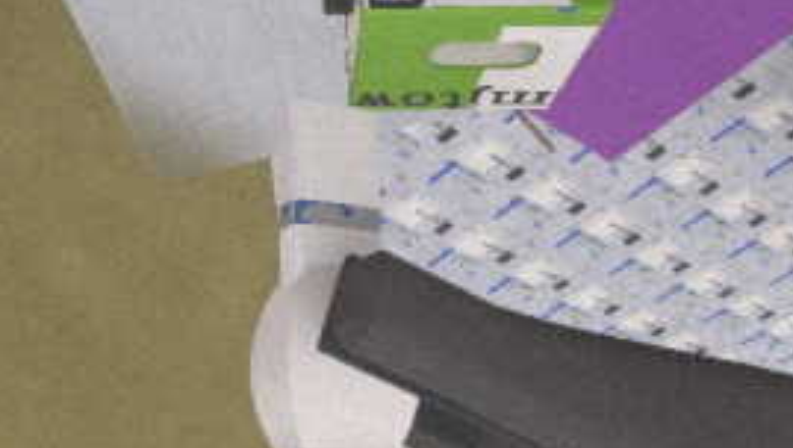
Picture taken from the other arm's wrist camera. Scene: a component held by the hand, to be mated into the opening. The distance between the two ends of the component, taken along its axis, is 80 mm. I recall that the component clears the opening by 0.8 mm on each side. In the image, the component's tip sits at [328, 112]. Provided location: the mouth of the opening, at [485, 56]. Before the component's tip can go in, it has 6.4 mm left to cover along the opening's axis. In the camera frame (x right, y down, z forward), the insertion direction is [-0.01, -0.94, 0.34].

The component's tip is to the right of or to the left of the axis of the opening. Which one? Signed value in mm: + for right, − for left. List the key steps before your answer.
Tip at [328, 112], opening at [485, 56]
Gap along the axis ≈ 6.4 mm
Pushed straight in, it lands at [326, 70]
Its miss has a component of 158.8 px left
Scale that way ≈ 7.3 px/mm
Offset = 158.8 / 7.3 = 21.8 mm
So: -21.8
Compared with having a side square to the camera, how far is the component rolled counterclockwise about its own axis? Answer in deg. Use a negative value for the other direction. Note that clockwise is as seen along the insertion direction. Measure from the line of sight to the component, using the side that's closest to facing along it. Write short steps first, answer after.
Across its tip, its midline runs from [285, 105] to [368, 119]
Square to the camera, that would run from [281, 113] to [374, 111]
So it's rolled about 27° clockwise
So: -27
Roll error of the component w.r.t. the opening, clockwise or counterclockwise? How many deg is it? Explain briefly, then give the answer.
Across its tip, its midline runs from [285, 105] to [368, 119]
Matched to the opening, that would run from [281, 112] to [374, 112]
So it's rolled about 24° clockwise
So: Clockwise, 24°
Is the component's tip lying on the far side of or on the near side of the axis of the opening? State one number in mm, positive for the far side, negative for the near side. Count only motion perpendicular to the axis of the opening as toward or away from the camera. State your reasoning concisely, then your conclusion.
Tip at [328, 112], opening at [485, 56]
Gap along the axis ≈ 6.4 mm
Pushed straight in, it lands at [326, 70]
Its miss has a component of 2.9 px to the far side
Scale that way ≈ 3.17 px/mm
Offset = 2.9 / 3.17 = 0.9 mm
So: 0.9
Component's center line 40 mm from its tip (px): [335, 413]
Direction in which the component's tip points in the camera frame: [-0.01, -0.95, 0.32]
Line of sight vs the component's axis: 68°
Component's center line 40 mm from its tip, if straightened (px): [336, 412]
